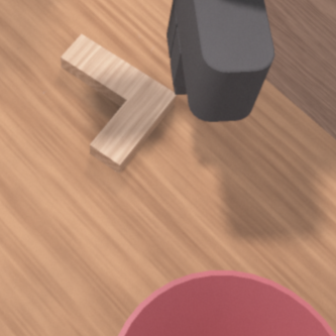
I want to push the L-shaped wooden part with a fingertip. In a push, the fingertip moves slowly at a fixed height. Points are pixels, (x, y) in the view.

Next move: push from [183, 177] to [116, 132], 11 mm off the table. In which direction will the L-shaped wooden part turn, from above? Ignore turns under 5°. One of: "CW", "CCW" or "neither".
CW

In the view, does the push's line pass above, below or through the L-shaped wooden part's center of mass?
Below it

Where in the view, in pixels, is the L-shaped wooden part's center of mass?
[119, 99]
